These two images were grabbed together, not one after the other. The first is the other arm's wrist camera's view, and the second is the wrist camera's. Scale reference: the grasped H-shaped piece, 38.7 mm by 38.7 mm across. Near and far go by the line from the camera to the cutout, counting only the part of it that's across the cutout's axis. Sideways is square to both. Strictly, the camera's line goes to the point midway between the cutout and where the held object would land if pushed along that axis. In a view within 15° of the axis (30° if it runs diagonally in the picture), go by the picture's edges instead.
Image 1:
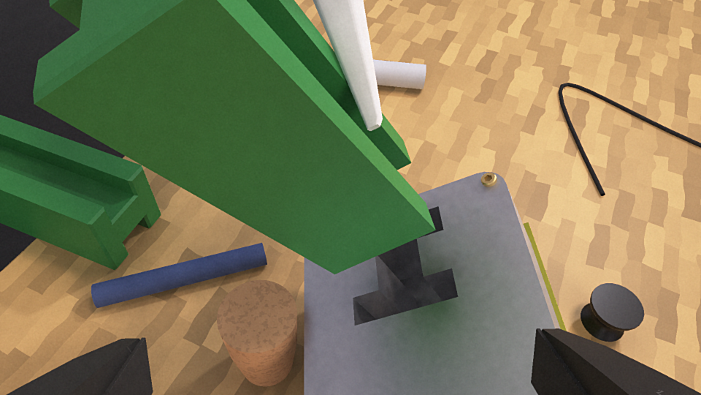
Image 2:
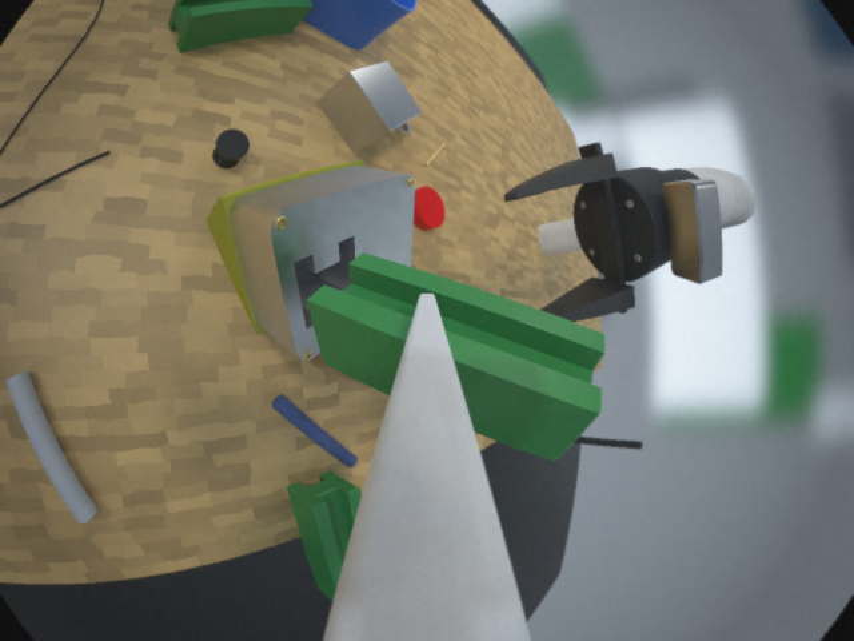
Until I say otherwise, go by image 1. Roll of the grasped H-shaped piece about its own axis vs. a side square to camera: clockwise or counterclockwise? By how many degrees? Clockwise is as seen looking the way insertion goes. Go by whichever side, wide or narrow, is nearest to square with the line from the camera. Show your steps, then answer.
Across its tip, its midline runs from [328, 227] to [416, 185]
Square to the camera, that would run from [337, 244] to [404, 168]
So it's rolled about 27° clockwise
Final answer: clockwise, 27 degrees
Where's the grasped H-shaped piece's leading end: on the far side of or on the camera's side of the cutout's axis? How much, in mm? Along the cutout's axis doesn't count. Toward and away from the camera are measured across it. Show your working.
Image 1: tip at [371, 206], cutout at [397, 263]
Image 2: tip at [340, 307], cutout at [329, 282]
Let g be the gap along the axis, d the offset away from image 1's camera, and s the offset to the right in image 1
s ≈ 5.7 mm
In image 1 it looks 21.6 mm out along the axis: 0.59 g + 0.81 d - 0.02 s = 21.6
In image 2 it looks 9.7 mm out along the axis: 0.73 g - 0.23 d - 0.65 s = 9.7
Solving: g = 21.8 mm, d = 10.9 mm
Final answer: far side, 10.9 mm
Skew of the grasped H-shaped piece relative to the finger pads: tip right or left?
right
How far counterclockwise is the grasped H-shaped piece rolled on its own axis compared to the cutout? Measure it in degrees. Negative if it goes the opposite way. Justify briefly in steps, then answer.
Across its tip, its midline runs from [328, 227] to [416, 185]
Matched to the cutout, that would run from [327, 223] to [417, 189]
So it's rolled about 5° counterclockwise
Final answer: 5
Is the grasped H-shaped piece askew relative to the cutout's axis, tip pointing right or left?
right
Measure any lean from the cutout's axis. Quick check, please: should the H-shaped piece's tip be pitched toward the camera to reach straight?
Yes
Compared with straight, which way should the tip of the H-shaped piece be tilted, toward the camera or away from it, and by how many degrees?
Toward the camera, 8°
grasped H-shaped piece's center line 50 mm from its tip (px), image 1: [295, 139]
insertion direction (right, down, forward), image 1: [0.45, 0.55, 0.71]
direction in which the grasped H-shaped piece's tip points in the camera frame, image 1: [0.46, 0.40, 0.79]
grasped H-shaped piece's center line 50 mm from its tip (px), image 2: [439, 347]
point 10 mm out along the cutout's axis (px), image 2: [342, 288]
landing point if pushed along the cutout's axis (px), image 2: [311, 291]
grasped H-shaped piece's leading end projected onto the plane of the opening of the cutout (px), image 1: [395, 236]
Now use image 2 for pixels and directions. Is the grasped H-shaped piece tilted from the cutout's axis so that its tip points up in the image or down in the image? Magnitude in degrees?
down, 6 degrees
